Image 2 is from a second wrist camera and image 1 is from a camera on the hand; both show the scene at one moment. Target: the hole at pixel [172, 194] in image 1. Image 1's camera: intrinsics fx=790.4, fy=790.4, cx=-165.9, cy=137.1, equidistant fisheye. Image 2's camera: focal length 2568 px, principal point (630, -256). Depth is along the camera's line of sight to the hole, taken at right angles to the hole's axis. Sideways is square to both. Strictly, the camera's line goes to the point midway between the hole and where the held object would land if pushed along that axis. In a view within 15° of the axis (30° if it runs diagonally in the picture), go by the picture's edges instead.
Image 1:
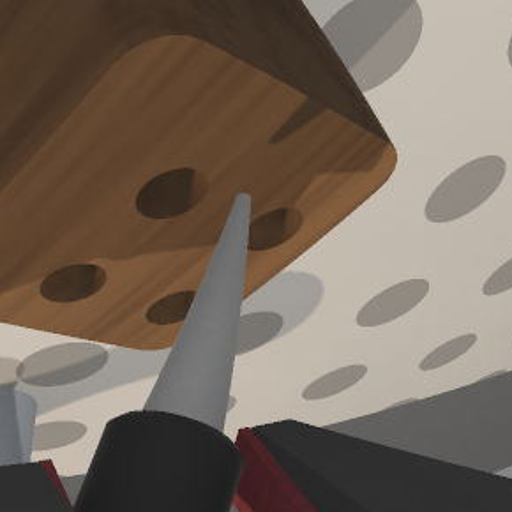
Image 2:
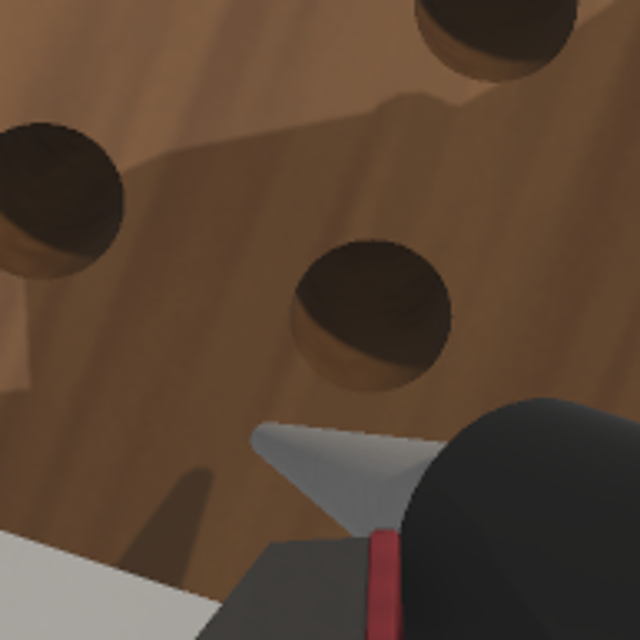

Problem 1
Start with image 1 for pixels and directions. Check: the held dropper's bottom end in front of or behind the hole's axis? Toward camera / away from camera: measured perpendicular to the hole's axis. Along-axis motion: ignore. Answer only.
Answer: In front
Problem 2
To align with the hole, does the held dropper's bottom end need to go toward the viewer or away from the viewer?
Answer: Away
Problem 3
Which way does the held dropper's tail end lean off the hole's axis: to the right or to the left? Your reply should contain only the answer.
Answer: Left
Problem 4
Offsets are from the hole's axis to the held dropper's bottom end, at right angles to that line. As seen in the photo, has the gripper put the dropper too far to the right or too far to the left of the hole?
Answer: It has put it too far to the right.
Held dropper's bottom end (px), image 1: (243, 197)
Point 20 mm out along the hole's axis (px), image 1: (223, 348)
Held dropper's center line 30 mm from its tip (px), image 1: (170, 457)
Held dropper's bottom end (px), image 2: (265, 438)
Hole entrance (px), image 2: (371, 316)
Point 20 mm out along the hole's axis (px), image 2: (359, 474)
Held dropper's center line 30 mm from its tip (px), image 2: (543, 559)
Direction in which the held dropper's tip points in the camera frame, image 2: [-0.53, 0.05, 0.85]
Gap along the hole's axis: 4.6 mm
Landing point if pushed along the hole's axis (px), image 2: (270, 403)
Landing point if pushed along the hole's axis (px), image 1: (230, 165)
